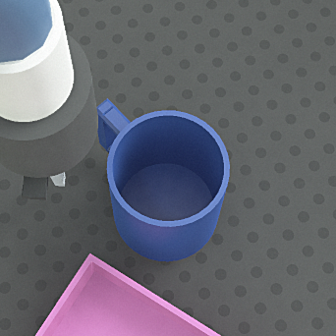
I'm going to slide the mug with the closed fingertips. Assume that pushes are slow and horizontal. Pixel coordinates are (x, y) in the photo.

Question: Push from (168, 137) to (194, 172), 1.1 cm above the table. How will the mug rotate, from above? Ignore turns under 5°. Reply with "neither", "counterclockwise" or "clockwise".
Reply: clockwise
